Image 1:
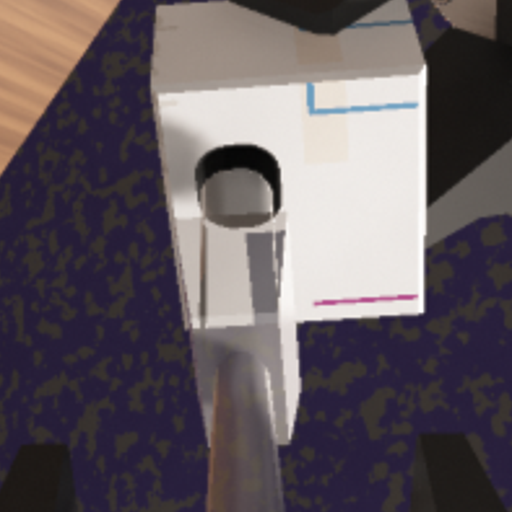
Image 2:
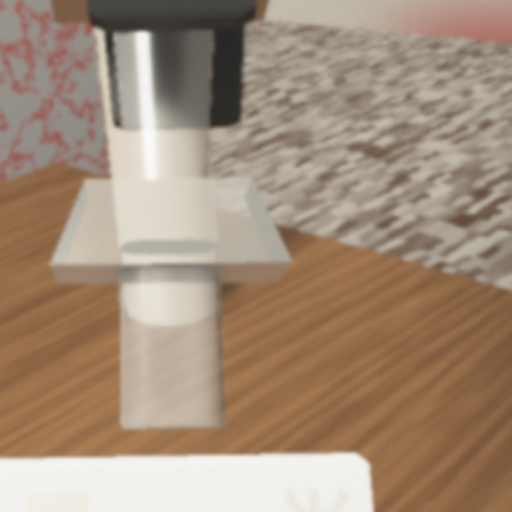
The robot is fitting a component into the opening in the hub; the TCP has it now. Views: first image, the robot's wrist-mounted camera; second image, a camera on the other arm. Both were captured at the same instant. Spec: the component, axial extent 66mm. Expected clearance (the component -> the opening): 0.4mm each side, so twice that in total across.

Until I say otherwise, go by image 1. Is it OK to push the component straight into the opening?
Yes. It's lined up and straight, so guide it straight in.
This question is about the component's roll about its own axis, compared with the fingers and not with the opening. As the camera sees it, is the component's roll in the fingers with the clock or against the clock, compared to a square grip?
against the clock
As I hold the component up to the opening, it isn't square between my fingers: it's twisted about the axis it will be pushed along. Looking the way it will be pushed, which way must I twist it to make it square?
Clockwise
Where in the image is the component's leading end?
[237, 204]
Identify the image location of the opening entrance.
[239, 187]
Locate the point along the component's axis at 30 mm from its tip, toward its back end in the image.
[243, 411]
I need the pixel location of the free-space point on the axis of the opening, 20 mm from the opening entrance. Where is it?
[243, 309]
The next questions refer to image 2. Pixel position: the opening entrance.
[174, 460]
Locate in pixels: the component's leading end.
[173, 429]
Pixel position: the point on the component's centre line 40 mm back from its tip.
[164, 82]
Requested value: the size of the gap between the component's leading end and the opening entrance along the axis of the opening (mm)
3.2 mm
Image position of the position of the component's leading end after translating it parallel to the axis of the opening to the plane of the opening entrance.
[174, 460]
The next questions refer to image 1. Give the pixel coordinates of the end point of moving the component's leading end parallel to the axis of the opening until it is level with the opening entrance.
[236, 187]
